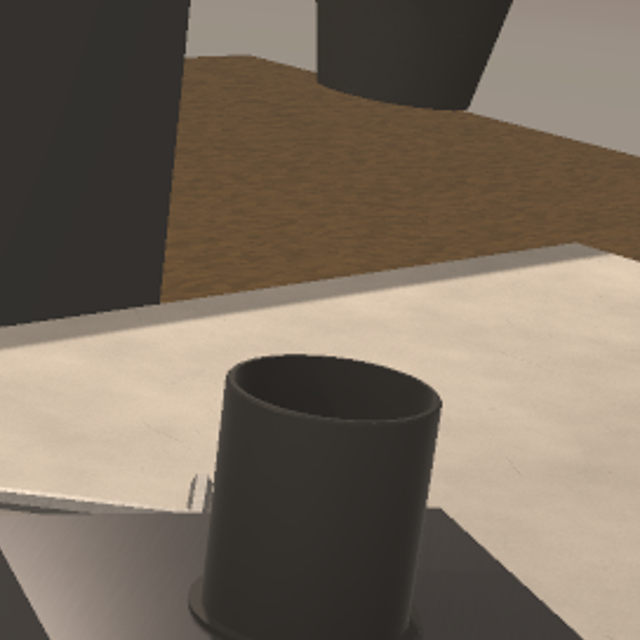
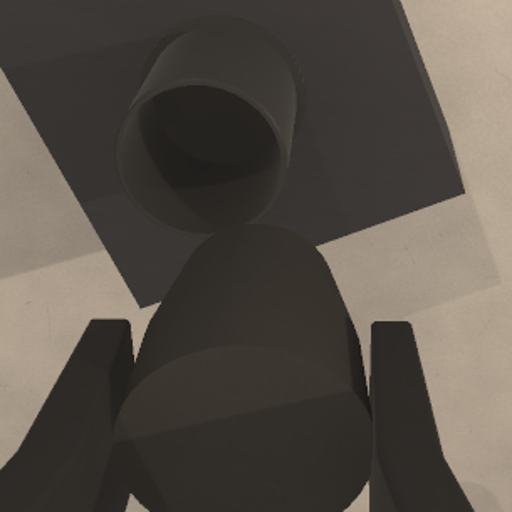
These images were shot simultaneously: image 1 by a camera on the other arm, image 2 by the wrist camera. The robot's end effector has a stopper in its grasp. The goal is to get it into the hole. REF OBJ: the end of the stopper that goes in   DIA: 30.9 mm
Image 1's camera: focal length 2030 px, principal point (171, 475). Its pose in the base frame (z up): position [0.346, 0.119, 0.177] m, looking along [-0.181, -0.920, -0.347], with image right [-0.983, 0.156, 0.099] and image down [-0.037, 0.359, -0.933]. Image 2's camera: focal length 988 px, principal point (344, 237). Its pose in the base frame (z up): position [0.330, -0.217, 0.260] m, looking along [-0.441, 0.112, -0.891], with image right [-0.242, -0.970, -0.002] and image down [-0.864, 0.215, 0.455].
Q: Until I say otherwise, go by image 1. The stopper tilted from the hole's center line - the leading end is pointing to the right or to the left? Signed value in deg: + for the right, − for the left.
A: -3

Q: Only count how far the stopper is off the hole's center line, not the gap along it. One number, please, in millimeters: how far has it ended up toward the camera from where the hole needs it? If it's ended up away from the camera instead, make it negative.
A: -14.5 mm

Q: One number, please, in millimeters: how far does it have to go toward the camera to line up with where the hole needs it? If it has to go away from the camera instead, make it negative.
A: +14.5 mm

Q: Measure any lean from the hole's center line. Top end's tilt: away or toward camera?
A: away

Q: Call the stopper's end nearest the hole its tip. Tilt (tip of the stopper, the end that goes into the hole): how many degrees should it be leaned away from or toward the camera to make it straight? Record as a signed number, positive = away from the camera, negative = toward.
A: 2°
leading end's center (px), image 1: (392, 94)
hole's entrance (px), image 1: (334, 386)
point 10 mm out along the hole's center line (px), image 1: (342, 325)
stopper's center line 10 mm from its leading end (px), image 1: (405, 29)
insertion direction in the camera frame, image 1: [-0.10, 0.93, 0.35]
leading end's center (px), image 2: (257, 289)
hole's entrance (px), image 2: (201, 162)
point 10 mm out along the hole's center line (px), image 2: (193, 183)
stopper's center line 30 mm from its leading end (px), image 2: (248, 415)
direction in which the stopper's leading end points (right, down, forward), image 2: [-0.03, -0.50, 0.86]
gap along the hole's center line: 43.8 mm
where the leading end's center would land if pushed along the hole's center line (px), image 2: (275, 177)
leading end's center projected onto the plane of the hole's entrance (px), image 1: (355, 362)
